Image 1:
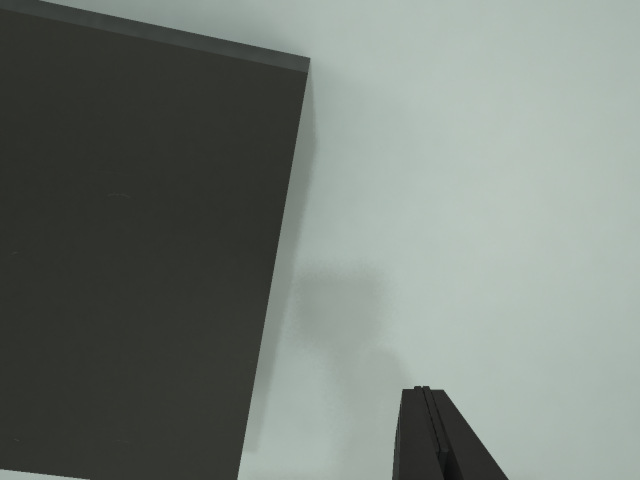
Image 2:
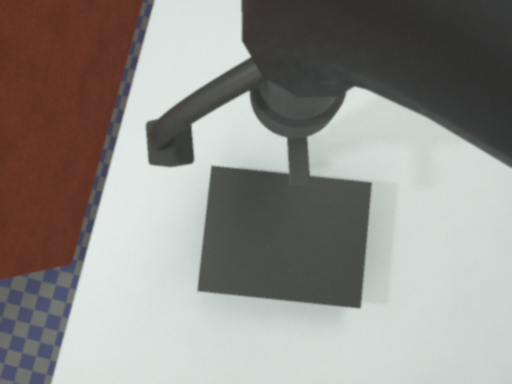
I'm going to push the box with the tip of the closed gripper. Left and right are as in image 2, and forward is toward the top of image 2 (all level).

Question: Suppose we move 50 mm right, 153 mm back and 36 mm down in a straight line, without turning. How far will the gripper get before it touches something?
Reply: About 140 mm
